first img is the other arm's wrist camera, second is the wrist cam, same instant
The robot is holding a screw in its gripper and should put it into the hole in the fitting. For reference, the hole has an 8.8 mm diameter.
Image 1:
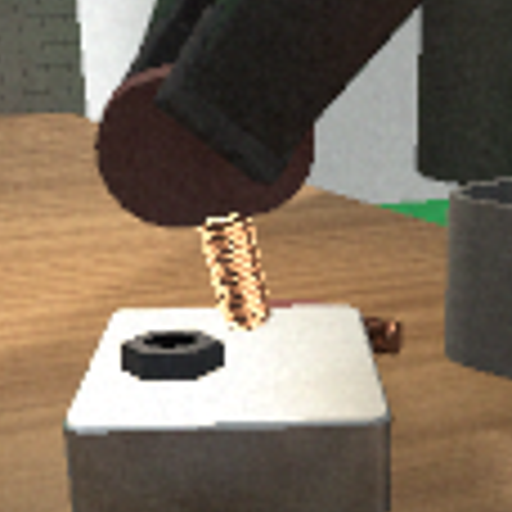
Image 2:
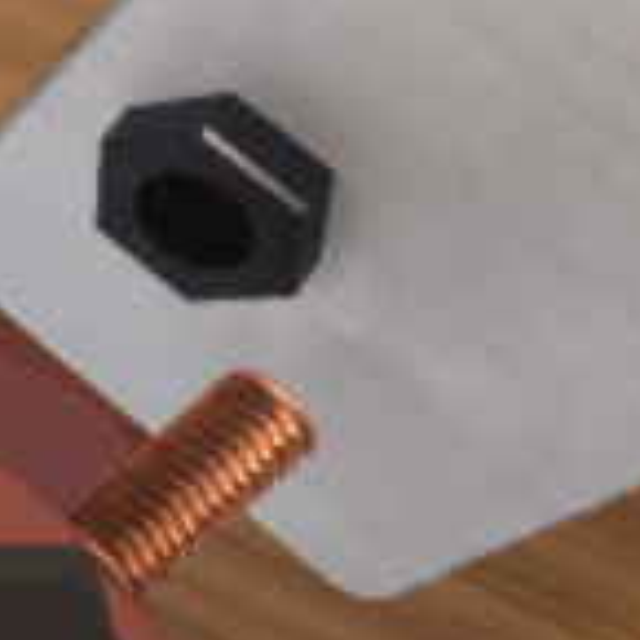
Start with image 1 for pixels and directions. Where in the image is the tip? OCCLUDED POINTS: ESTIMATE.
(247, 319)

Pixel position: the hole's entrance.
(171, 340)

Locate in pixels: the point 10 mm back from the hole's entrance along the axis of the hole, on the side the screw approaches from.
(167, 279)

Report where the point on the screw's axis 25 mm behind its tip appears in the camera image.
(212, 169)

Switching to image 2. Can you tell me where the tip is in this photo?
(270, 410)

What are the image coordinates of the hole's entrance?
(193, 221)

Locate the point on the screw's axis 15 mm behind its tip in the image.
(121, 541)

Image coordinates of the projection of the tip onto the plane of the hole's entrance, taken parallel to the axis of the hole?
(298, 369)

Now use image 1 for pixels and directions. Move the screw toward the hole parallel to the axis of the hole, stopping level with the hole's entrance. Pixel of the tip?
(248, 347)

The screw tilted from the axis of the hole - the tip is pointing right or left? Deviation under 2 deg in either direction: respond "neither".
right

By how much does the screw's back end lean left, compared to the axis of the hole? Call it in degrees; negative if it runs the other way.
10

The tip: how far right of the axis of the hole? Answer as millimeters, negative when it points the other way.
12.5

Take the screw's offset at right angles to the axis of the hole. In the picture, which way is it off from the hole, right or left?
right

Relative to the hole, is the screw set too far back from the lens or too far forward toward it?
Too far forward toward the lens, 5.8 mm.

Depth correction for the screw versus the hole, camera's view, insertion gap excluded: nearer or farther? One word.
farther

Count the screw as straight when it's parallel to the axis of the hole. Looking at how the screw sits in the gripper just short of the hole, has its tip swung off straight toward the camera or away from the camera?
Its tip has swung 14° away from the camera.

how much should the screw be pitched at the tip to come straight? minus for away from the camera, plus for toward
+14°

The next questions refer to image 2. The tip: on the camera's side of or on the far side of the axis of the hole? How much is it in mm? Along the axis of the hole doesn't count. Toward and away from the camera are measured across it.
far side, 7.7 mm

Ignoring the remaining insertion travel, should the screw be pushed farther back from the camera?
No.

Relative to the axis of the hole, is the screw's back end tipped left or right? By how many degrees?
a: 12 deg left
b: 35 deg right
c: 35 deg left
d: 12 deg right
a

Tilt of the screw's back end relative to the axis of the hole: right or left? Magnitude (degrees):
left, 12 deg
